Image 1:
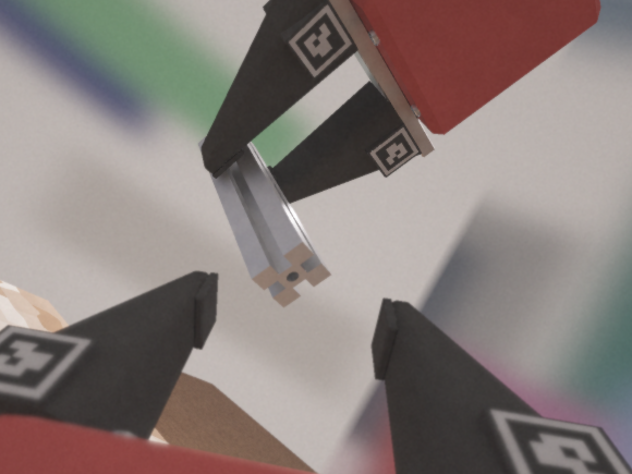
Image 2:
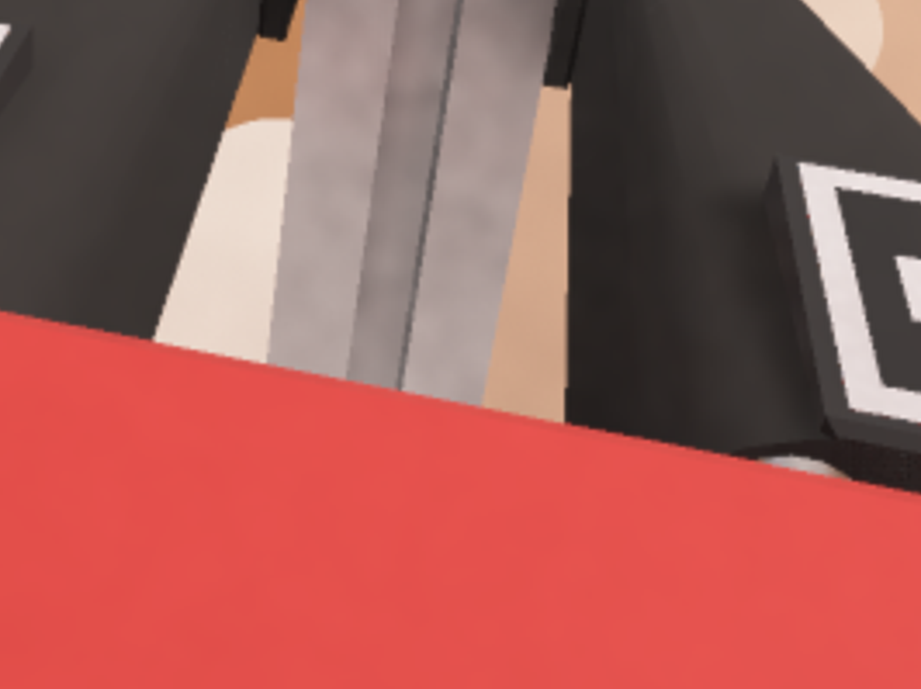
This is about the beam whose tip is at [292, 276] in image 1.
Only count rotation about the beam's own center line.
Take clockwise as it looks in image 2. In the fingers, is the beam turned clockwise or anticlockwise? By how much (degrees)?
5° anticlockwise
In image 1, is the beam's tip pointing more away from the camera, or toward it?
Toward
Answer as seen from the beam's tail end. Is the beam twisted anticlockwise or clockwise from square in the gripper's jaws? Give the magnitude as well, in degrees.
5° anticlockwise
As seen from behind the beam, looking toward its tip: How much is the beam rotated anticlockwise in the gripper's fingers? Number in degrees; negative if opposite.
5
